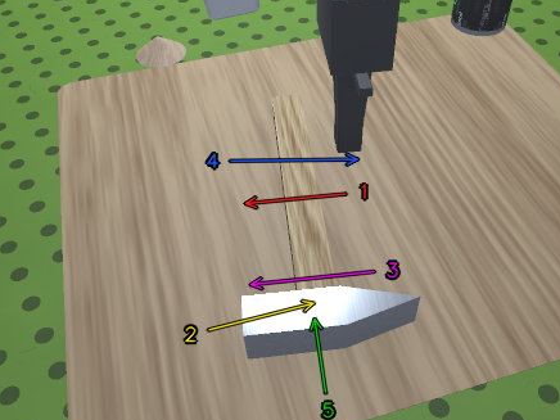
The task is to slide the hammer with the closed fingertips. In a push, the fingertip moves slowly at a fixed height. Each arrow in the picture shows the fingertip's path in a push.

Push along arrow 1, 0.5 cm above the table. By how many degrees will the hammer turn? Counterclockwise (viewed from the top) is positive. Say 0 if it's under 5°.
33

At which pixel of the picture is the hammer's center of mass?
(312, 302)

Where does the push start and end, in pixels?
From (345, 194) to (245, 203)
